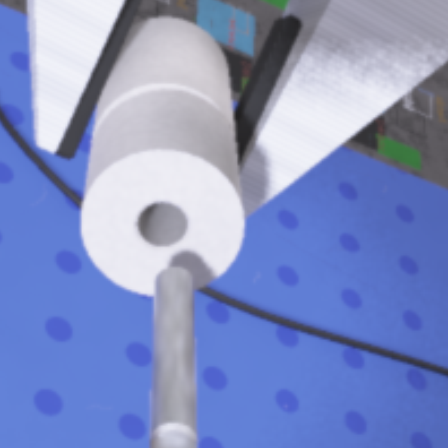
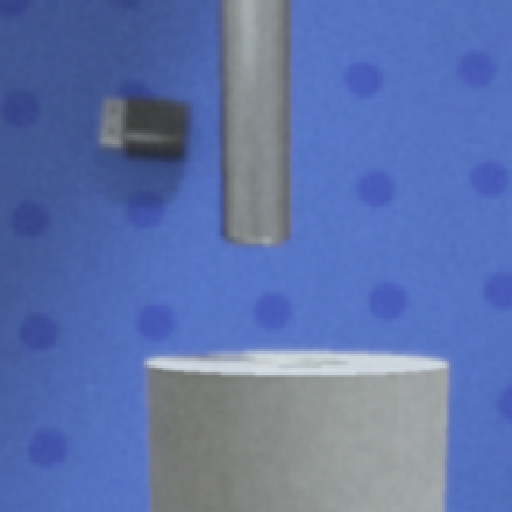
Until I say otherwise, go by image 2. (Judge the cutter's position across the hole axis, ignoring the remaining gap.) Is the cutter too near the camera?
No

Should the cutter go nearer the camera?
Yes

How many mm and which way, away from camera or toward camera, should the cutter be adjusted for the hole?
1.7 mm toward the camera.

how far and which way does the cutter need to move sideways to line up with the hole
2.0 mm right

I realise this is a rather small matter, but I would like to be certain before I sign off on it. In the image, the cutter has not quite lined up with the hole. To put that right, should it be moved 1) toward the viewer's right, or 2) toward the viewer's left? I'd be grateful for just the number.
1
